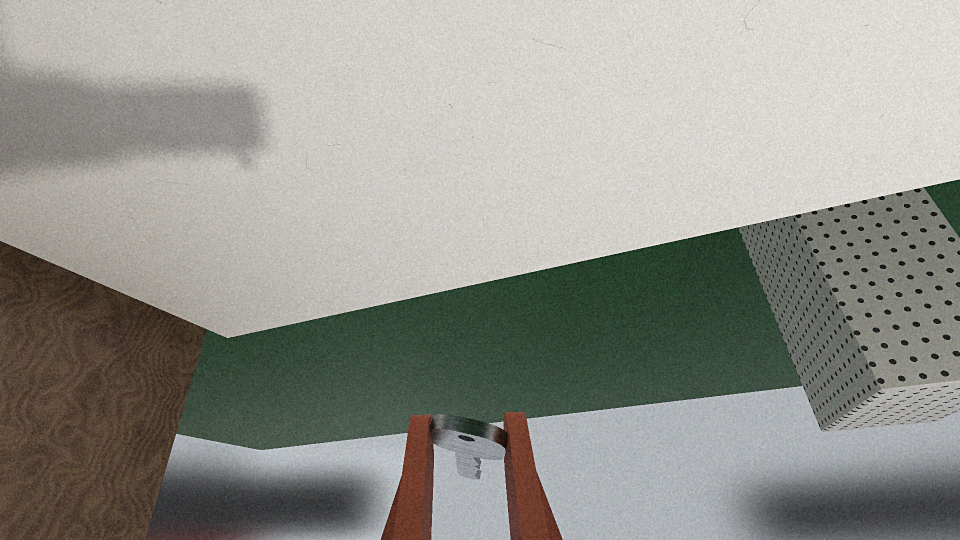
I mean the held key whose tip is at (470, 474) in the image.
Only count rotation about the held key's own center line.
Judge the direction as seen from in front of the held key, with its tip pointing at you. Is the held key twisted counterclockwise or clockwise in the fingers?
counterclockwise
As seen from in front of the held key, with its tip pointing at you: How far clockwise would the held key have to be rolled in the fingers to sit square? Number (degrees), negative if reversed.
15
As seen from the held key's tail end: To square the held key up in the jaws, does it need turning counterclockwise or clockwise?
counterclockwise
